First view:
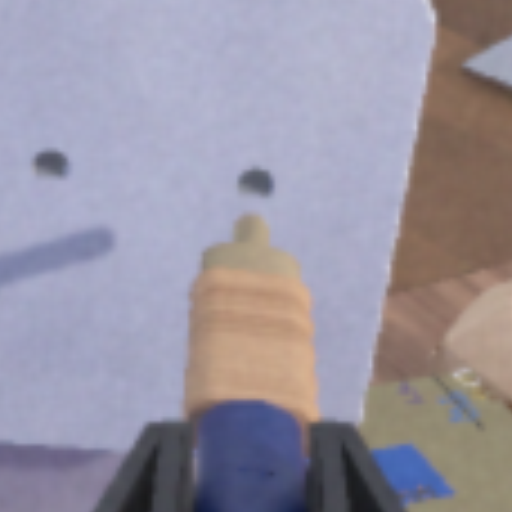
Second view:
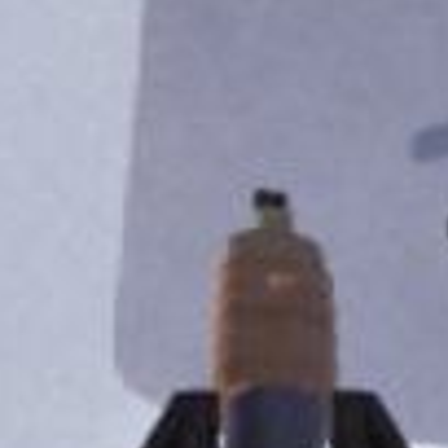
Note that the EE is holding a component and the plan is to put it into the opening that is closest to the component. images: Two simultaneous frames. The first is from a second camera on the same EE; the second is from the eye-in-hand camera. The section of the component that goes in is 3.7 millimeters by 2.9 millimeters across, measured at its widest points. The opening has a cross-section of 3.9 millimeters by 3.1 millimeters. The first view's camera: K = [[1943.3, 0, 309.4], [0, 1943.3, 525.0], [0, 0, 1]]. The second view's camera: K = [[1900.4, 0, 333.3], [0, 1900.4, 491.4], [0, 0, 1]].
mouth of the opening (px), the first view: (255, 185)
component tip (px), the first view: (250, 230)
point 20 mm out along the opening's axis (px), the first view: (267, 284)
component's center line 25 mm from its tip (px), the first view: (250, 326)
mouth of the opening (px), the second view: (270, 201)
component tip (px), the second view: (275, 216)
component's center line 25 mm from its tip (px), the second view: (275, 311)
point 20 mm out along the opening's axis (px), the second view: (258, 238)
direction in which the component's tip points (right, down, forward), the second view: [-0.03, -0.47, 0.88]
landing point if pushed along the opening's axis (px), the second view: (280, 200)
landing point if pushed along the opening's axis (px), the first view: (245, 186)
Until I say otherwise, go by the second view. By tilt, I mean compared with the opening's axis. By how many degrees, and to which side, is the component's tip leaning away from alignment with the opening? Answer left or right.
3 degrees, left
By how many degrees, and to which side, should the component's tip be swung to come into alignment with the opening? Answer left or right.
3 degrees, right
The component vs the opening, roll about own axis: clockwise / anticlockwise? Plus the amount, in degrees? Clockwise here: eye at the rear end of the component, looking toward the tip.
Hard to tell from this view: probably between 11° clockwise and 20° anticlockwise. I'd look again from closer, or from another side.
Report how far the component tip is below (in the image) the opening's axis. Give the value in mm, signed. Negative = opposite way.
-0.1
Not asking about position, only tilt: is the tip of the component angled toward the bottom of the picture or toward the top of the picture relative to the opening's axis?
up
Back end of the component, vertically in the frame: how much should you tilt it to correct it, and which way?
9°, up
